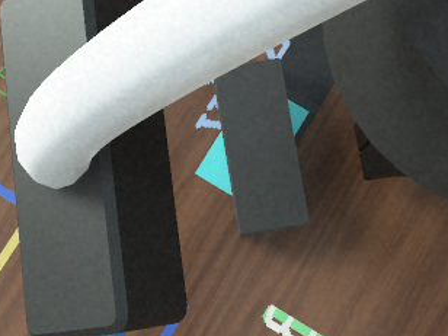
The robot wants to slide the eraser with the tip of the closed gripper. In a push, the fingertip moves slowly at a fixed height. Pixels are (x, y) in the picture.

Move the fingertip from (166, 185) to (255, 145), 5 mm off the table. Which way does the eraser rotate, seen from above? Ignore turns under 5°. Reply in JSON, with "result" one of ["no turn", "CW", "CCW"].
{"result": "no turn"}
